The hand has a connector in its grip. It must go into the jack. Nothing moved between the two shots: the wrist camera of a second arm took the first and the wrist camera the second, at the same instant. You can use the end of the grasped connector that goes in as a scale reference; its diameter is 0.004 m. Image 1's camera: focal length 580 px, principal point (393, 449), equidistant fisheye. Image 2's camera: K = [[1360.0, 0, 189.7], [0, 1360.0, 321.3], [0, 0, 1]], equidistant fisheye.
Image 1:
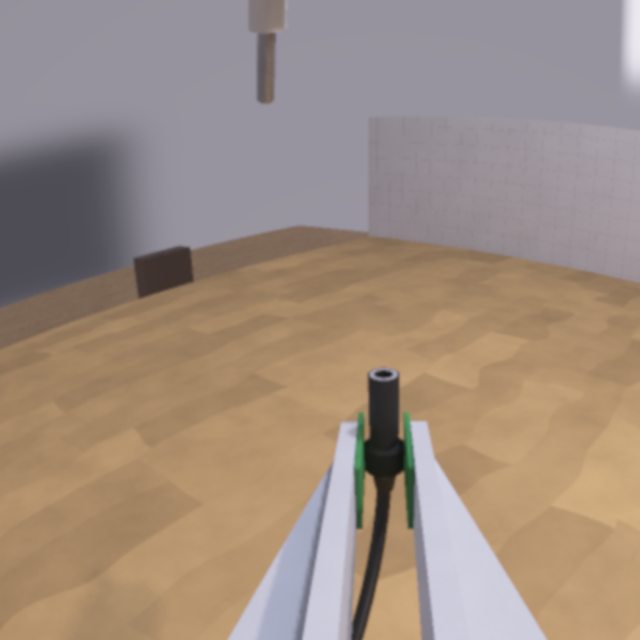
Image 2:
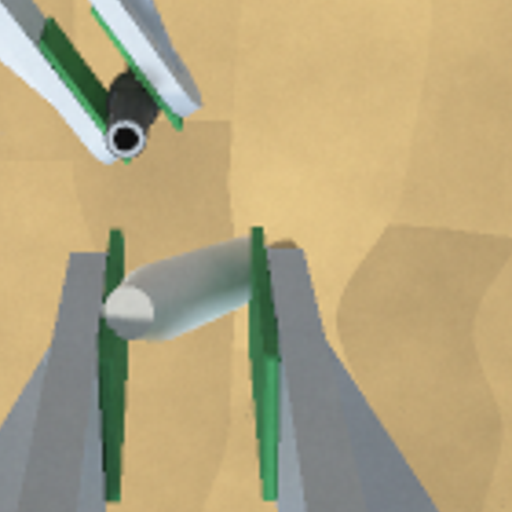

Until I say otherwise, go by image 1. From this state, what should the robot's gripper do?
Swing the connector's tail end 4 degrees left and 25 degrees farther from the camera, pivoting on its leading end. Move the connector 25.0 mm right and 11.4 mm closer to the camera. Then slide it straight in.

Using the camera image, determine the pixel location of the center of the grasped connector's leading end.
(265, 101)

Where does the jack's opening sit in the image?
(383, 374)

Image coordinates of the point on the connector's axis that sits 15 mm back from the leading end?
(266, 41)

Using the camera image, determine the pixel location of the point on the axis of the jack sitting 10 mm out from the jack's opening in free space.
(383, 335)

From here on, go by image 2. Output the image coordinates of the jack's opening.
(125, 139)

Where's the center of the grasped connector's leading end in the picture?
(287, 253)

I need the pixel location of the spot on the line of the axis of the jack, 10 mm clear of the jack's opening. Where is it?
(121, 158)

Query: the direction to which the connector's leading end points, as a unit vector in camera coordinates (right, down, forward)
[0.35, -0.15, 0.92]

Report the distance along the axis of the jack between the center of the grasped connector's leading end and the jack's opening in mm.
64.9 mm

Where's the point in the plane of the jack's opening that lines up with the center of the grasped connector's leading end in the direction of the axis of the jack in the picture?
(273, 104)

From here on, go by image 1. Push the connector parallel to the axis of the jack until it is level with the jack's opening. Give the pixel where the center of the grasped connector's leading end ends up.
(282, 361)

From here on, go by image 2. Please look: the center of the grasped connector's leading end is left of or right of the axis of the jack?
right

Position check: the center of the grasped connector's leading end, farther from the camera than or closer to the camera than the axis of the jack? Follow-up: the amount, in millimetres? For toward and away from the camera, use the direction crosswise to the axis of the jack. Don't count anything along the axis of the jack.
8.6 mm closer

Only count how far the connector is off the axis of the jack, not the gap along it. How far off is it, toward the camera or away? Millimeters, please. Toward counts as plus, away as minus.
+8.6 mm
